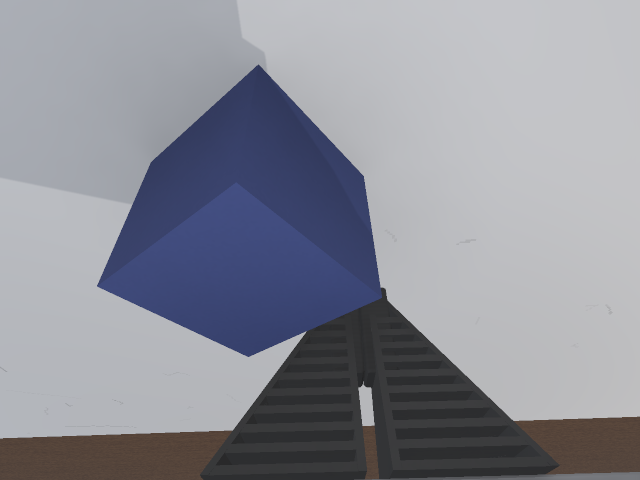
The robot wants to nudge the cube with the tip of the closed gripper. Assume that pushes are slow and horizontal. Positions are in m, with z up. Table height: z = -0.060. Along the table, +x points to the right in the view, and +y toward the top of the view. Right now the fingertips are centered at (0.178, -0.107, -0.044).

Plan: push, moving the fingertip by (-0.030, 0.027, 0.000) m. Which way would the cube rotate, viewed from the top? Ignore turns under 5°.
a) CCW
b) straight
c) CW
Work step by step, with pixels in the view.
The push goes from (356, 297) to (227, 229).
In the view, it goes mostly left.
The center of mass is at (253, 221). Projected to the push's height, it's at (253, 215).
The push's line passes below the center of mass.
Pushing left, below the center of mass, turns it clockwise.
Answer: c

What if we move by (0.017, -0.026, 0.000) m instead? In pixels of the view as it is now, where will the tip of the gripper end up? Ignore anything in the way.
(405, 341)

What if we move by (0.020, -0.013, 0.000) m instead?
(420, 321)

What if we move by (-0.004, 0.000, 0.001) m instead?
(341, 298)
